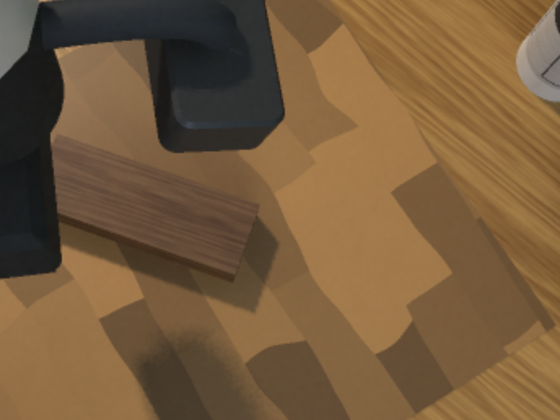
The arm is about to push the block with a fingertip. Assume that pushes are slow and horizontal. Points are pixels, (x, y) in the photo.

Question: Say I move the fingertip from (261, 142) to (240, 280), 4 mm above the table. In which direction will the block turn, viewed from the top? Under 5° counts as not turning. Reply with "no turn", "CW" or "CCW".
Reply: CW
